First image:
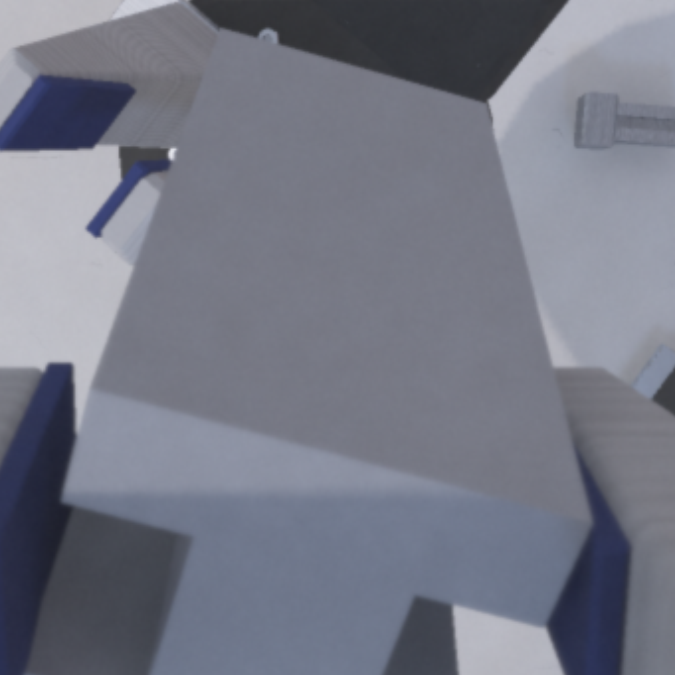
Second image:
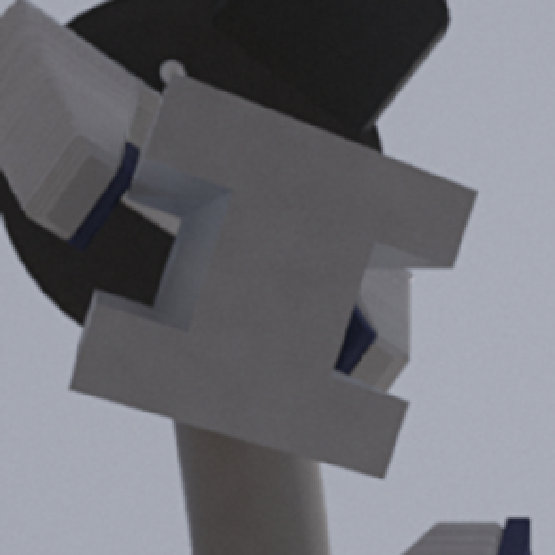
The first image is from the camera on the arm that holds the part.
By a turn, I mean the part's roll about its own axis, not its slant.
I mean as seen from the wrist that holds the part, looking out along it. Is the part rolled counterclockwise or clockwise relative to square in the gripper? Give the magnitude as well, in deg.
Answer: clockwise, 15°
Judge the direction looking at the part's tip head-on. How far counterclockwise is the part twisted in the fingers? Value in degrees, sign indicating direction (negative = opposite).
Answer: 15
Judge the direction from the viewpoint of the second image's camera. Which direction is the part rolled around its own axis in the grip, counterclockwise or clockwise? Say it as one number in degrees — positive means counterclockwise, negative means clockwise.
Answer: 15
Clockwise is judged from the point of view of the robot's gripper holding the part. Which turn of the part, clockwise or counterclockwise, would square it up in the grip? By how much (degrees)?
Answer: counterclockwise, 15°
